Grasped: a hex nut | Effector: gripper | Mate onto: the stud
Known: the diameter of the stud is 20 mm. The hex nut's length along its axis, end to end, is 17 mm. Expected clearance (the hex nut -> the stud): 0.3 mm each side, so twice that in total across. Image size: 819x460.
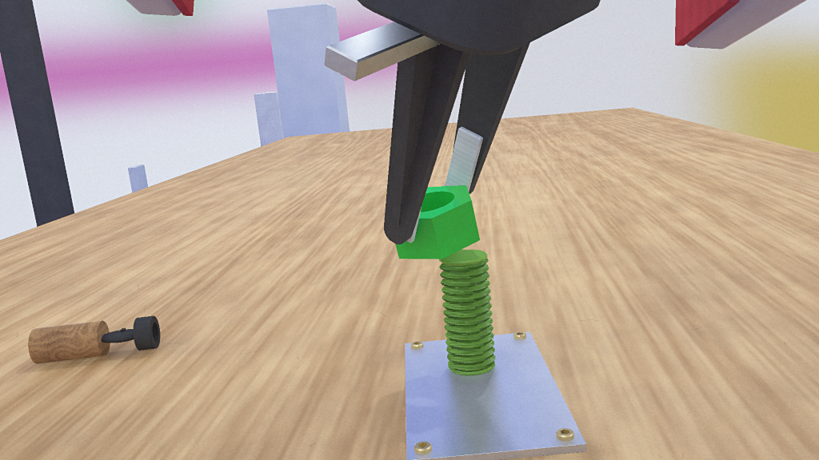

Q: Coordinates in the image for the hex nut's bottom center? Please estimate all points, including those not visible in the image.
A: [437, 240]
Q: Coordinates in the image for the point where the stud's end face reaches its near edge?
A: [464, 261]
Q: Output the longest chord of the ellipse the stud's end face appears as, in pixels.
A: 46 px
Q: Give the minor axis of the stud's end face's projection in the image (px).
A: 12 px
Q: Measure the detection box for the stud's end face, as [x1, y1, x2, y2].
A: [440, 249, 486, 261]
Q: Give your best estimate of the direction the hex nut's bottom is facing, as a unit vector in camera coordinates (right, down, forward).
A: [0.22, 0.90, 0.37]
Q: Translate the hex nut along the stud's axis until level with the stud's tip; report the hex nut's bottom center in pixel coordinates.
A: [439, 255]
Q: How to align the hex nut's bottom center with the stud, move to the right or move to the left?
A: right
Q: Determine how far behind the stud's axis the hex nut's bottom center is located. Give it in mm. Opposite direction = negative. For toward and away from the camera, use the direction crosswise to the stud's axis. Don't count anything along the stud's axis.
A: 2.0
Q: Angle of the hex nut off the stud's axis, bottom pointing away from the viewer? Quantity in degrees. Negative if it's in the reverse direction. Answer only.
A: 10
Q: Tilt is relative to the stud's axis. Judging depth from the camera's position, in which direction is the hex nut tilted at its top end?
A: Toward the camera's position
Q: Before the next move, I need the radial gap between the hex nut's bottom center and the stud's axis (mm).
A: 9.8 mm
